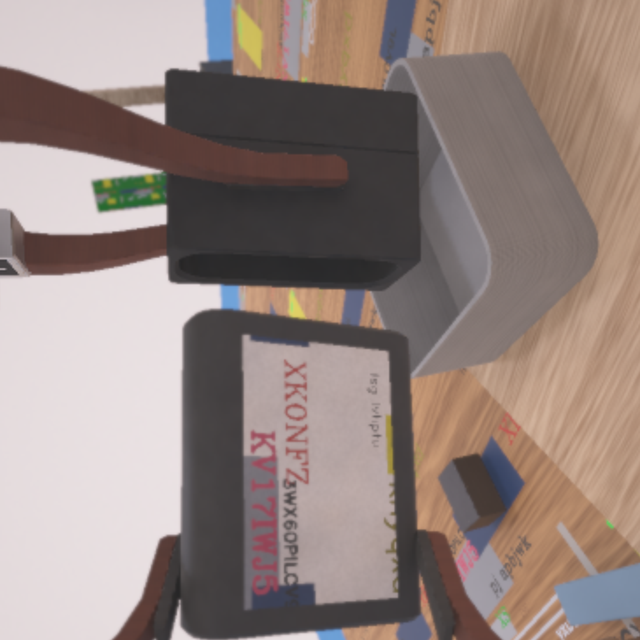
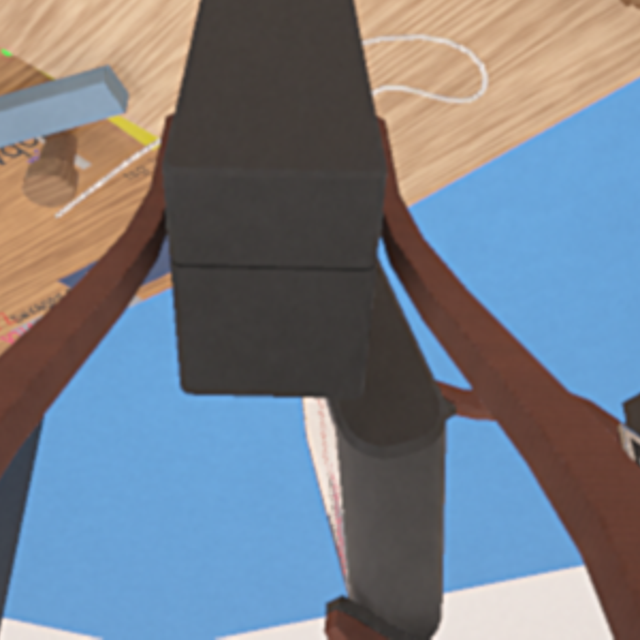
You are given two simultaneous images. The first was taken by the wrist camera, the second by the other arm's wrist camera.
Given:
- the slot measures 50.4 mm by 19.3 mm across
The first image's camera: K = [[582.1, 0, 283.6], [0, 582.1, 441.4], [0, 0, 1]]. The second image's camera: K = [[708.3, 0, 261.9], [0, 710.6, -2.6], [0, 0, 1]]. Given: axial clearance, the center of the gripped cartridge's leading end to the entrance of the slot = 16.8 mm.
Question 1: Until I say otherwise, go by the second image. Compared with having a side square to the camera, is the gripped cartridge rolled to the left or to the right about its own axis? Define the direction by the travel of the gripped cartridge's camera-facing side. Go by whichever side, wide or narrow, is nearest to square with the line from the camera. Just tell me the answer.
right

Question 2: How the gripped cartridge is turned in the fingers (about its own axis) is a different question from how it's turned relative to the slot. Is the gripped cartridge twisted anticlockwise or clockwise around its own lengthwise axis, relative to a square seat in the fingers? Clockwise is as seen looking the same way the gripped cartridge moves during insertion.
clockwise
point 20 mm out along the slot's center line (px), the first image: (291, 358)
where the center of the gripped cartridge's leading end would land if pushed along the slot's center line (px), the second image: (361, 242)

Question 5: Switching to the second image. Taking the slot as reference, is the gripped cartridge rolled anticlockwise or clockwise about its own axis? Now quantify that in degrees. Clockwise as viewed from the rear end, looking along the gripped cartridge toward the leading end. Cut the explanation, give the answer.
clockwise, 13°
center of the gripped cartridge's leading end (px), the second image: (355, 314)

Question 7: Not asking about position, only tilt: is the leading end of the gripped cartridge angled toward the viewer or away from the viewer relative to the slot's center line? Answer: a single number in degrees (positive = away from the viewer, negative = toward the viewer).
+1
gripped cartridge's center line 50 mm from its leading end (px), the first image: (305, 579)
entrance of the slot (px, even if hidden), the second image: (273, 237)
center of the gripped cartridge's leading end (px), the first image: (300, 331)
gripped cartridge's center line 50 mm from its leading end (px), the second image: (365, 486)

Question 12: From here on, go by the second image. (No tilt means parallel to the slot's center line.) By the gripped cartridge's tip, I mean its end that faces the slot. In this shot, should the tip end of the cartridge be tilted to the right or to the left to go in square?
It should be tilted to the right.

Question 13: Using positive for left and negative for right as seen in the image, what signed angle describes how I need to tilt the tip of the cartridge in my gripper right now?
-6°
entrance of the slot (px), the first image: (289, 272)
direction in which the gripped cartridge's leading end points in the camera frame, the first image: [-0.02, -0.99, 0.13]
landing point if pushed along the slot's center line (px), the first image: (298, 250)
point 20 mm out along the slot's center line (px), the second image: (272, 320)
